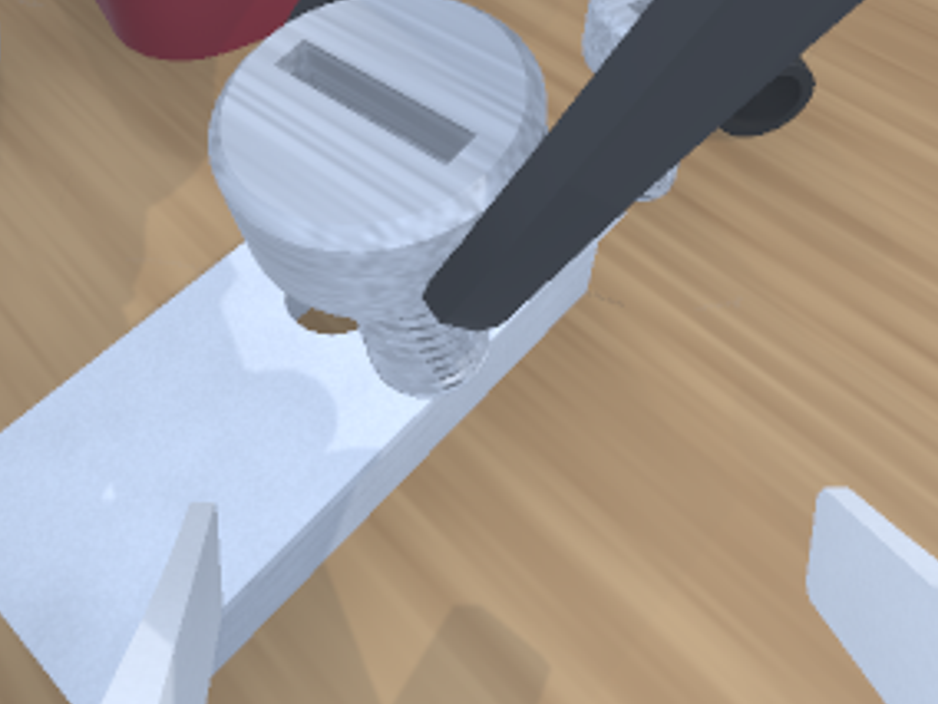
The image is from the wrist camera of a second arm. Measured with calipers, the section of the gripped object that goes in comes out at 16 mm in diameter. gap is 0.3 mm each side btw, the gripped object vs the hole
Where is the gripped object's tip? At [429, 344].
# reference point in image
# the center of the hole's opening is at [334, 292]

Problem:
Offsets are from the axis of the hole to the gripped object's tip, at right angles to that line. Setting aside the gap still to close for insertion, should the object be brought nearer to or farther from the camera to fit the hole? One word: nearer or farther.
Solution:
farther
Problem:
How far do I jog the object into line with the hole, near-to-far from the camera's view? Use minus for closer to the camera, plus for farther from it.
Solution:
+24.3 mm
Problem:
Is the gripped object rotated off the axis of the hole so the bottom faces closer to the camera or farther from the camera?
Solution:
farther
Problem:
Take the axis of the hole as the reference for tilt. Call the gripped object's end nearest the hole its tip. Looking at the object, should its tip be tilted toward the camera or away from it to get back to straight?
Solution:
toward
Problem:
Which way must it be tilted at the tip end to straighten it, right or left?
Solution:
left
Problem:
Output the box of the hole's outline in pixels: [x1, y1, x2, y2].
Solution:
[283, 252, 385, 334]
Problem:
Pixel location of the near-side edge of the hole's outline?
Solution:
[336, 334]
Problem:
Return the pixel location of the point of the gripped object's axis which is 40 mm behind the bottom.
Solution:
[379, 137]
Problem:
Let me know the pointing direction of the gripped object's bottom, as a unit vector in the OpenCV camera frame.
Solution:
[0.18, 0.55, 0.81]
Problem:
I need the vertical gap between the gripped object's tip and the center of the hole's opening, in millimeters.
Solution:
20.3 mm
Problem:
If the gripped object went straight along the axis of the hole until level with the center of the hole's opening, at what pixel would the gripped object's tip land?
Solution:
[428, 421]
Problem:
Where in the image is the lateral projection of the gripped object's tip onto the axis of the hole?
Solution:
[324, 208]
